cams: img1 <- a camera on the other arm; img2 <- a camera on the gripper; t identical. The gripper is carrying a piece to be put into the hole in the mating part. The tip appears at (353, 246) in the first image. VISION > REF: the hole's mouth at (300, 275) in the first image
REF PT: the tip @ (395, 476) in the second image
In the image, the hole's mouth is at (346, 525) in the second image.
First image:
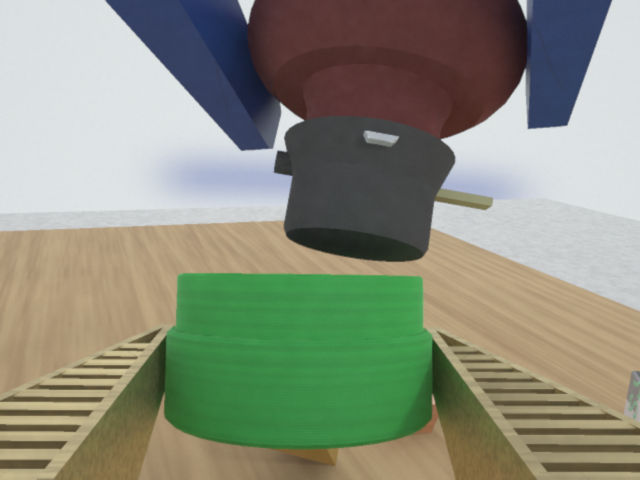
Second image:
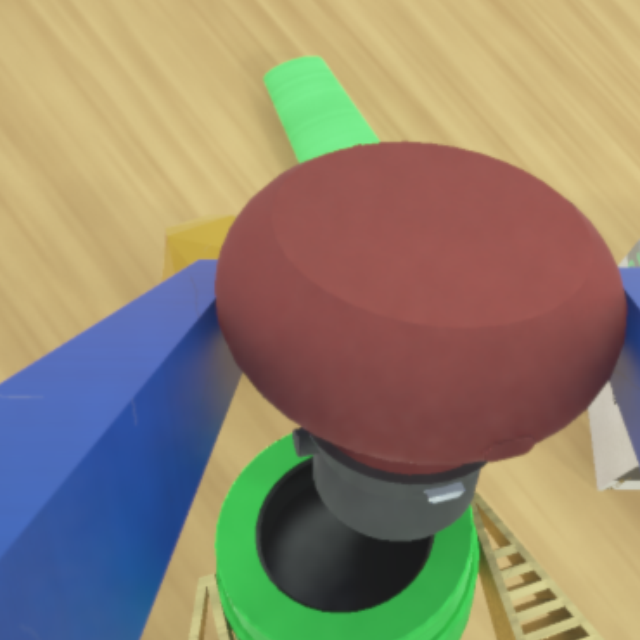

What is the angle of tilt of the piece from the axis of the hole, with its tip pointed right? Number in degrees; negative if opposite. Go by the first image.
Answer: -9

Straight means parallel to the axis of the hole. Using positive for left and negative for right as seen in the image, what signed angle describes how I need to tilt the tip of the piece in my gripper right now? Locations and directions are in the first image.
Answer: -9°

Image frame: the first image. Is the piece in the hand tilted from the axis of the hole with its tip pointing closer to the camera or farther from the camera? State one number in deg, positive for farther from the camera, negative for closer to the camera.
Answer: -8

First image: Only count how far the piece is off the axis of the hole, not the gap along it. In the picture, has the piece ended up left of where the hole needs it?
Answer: No

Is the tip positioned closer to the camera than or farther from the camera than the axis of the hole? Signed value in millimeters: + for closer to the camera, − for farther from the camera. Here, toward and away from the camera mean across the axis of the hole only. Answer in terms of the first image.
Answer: -3.8

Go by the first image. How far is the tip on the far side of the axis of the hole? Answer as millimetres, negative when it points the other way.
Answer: +3.8
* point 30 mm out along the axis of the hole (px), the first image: (303, 110)
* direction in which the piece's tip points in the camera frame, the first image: [-0.16, 0.97, -0.20]
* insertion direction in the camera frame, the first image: [-0.01, 1.00, -0.08]
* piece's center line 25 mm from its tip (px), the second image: (412, 368)
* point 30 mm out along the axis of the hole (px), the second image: (333, 428)
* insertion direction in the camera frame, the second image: [-0.05, 0.61, 0.79]
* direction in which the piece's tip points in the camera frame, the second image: [-0.15, 0.73, 0.67]
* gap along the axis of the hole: 5.5 mm
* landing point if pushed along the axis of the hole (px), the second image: (395, 491)
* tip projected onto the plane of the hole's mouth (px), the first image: (353, 275)

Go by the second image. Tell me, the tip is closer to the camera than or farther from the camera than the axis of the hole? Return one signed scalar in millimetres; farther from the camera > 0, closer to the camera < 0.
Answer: +5.6
